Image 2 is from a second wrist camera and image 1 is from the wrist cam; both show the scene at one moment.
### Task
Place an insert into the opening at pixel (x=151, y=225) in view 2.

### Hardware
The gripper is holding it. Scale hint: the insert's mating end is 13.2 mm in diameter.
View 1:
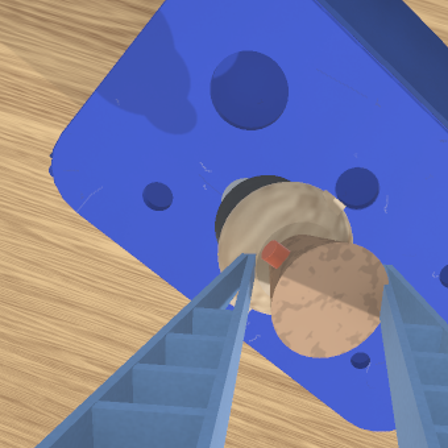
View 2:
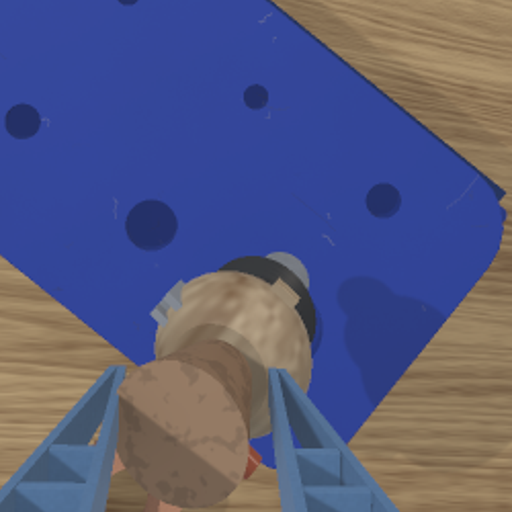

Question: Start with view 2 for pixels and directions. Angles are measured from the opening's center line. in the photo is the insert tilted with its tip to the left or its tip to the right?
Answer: right
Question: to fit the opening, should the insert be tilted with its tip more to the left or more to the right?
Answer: left
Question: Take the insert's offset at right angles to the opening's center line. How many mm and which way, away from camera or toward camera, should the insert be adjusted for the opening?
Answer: 4.7 mm toward the camera.
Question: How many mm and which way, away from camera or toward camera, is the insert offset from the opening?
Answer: 4.7 mm away from the camera.
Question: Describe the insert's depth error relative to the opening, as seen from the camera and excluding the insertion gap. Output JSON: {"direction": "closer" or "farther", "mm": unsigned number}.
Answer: {"direction": "farther", "mm": 4.7}
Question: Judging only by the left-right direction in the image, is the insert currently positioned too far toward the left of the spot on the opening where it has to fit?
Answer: No
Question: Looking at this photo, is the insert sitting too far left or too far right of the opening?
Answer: It's sitting too far right.
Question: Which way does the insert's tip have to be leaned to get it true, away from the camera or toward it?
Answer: Away
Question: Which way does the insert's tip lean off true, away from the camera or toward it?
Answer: Toward
